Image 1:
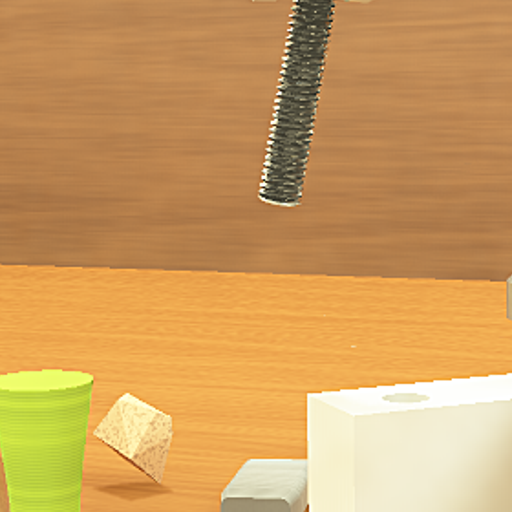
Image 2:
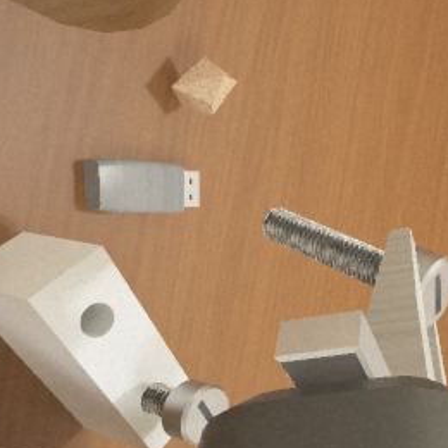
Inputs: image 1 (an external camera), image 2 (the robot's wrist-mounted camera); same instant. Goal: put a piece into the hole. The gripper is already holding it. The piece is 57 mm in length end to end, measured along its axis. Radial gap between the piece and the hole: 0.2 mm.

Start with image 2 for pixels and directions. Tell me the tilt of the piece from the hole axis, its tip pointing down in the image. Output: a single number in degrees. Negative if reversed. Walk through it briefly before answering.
Tip at [274, 222]
50 mm back along its center line: [415, 284]
If it were straight, that would be at [431, 242]
The difference has a component of 44.8 px down in the image
At about 3.96 px/mm, that's 44.8 / 3.96 = 11.3 mm
Its back end leans asin(11.3 / 50) = 13° that way, so its tip points up in the image
Answer: -13

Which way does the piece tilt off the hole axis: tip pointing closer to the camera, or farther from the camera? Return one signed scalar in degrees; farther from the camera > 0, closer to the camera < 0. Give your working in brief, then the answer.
If it were straight, the piece would be seen about 51° from end-on
It's seen about 48° from end-on
Its back end leans 51 - 48 = 3° closer to the camera, so its tip points farther from the camera
Answer: 3

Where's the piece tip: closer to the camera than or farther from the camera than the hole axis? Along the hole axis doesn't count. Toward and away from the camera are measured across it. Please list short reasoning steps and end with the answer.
Image 2: tip at [274, 222], hole at [97, 320]
Image 1: tip at [278, 201], hole at [405, 397]
Let g be the gap along the axis, d the offset away from image 2's camera, and s the offset downward in image 2
s ≈ -37.1 mm
In image 2 it looks 33.2 mm out along the axis: 0.6 g + 0.79 d + 0.14 s = 33.2
In image 1 it looks 44.3 mm out along the axis: 0.98 g + 0.19 d - 0.07 s = 44.3
Solving: g = 38.9 mm, d = 19.1 mm
Answer: farther
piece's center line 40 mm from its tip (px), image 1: [310, 26]
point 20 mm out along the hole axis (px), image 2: [146, 333]
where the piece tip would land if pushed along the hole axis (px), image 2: [178, 210]
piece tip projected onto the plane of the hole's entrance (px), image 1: [281, 370]
